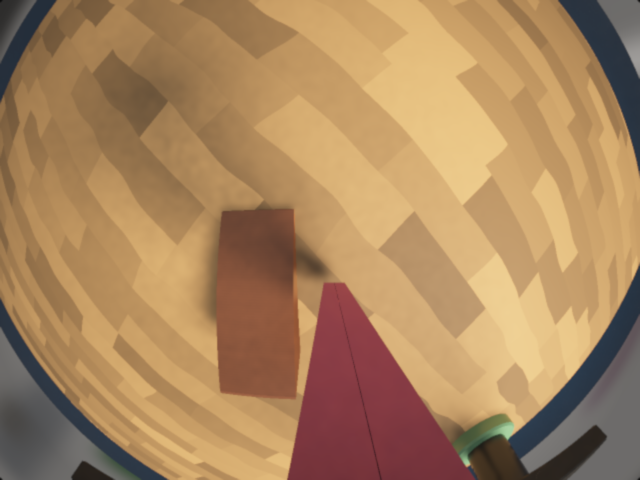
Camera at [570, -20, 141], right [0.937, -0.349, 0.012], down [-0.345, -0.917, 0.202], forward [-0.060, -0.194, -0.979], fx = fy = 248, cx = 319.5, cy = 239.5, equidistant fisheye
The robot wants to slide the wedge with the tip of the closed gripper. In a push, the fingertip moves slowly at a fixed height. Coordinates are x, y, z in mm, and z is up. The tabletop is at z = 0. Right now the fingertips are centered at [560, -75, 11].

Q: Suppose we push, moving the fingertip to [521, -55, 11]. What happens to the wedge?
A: It slides, and turns counterclockwise by about 30° (seen from above).

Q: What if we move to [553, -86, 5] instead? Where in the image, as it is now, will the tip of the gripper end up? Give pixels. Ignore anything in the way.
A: [329, 303]

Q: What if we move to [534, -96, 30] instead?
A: [303, 349]
